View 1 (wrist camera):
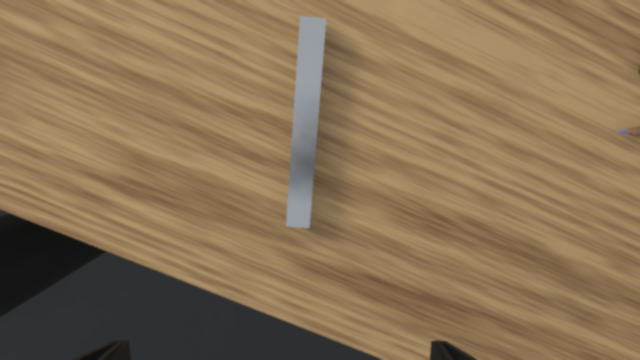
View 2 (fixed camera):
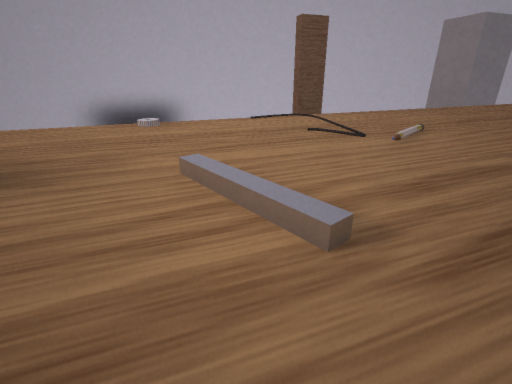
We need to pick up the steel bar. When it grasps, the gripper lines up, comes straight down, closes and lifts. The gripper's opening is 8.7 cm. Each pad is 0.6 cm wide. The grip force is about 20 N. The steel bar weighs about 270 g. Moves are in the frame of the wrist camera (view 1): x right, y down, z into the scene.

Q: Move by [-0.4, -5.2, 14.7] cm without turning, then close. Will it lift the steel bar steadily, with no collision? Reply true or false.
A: true
